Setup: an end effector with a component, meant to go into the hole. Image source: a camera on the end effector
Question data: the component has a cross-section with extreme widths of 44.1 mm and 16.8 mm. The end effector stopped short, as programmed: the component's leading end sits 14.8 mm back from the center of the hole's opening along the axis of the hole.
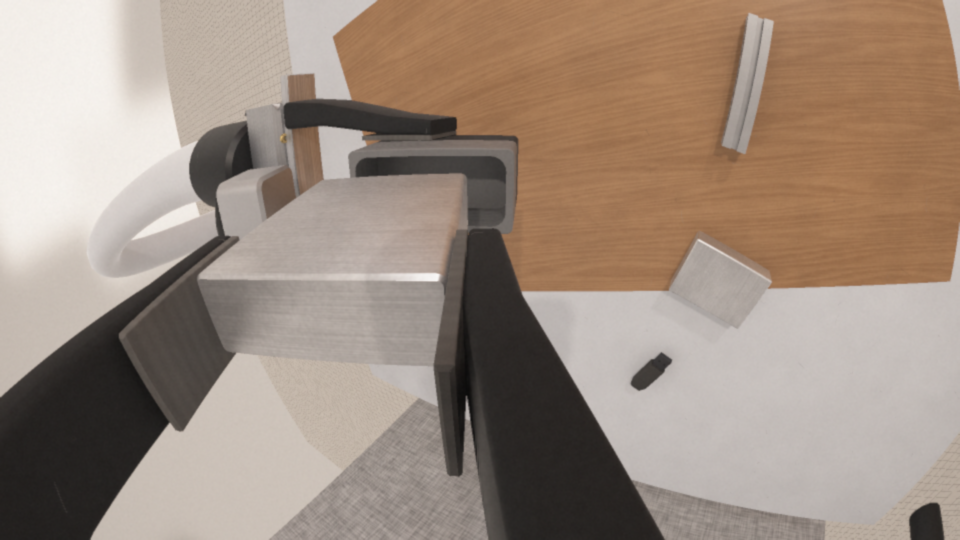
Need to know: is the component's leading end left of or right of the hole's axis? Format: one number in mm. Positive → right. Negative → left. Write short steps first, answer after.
Leading end at [392, 202], hole at [427, 191]
Gap along the axis ≈ 14.8 mm
Pushed straight in, it lands at [407, 190]
Its miss has a component of 20.1 px left
Scale that way ≈ 2.93 px/mm
Offset = 20.1 / 2.93 = 6.9 mm
Final answer: -6.9
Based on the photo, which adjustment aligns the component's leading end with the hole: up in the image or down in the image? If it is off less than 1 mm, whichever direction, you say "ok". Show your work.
Leading end at [392, 202], hole at [427, 191]
Gap along the axis ≈ 14.8 mm
Pushed straight in, it lands at [407, 190]
Its miss has a component of 0.8 px up in the image
Scale that way ≈ 2.95 px/mm
Offset = 0.8 / 2.95 = 0.3 mm
Final answer: ok
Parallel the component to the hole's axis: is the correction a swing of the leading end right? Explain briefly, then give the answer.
Leading end at [392, 202]
50 mm back along its center line: [331, 291]
If it were straight, that would be at [301, 284]
The difference has a component of 28.1 px right
At about 4.66 px/mm, that's 28.1 / 4.66 = 6.0 mm
Its rear end leans asin(6.0 / 50) = 7° that way, so its leading end points left
Final answer: Yes
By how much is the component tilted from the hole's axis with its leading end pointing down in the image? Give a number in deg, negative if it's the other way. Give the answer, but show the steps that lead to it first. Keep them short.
Leading end at [392, 202]
50 mm back along its center line: [331, 291]
If it were straight, that would be at [301, 284]
The difference has a component of 5.5 px down in the image
At about 5.04 px/mm, that's 5.5 / 5.04 = 1.1 mm
Its rear end leans asin(1.1 / 50) = 1° that way, so its leading end points up in the image
Final answer: -1
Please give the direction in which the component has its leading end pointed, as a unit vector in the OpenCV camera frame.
[0.01, -0.47, 0.88]
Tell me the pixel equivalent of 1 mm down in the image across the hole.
3.0
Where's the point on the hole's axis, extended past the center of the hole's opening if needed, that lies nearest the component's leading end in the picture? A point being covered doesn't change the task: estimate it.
[414, 204]
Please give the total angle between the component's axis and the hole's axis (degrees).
7 degrees
